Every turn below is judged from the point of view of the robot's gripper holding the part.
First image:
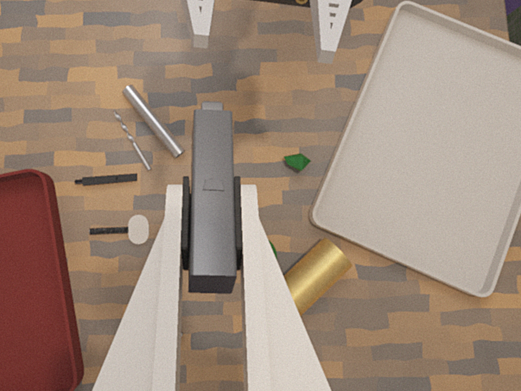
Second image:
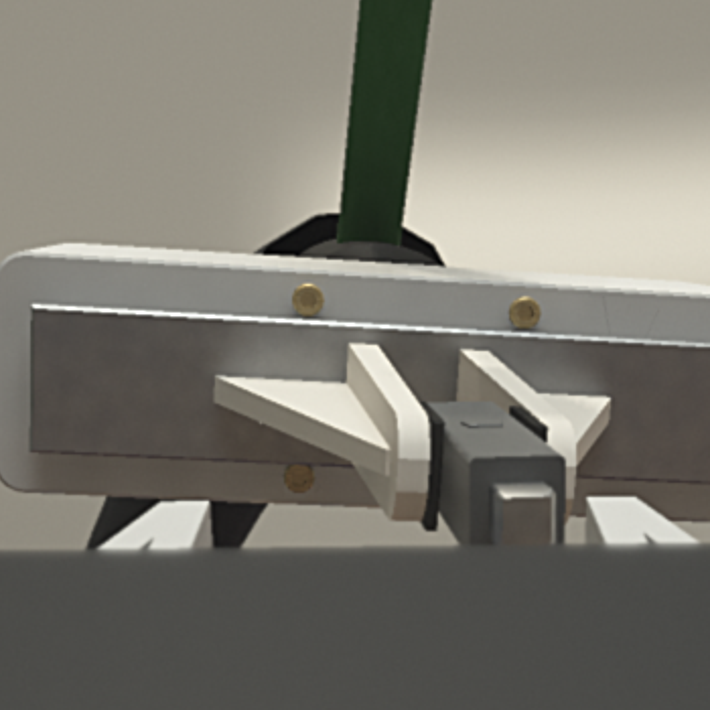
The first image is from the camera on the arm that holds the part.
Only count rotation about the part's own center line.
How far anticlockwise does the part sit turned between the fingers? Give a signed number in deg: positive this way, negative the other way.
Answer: -4.4
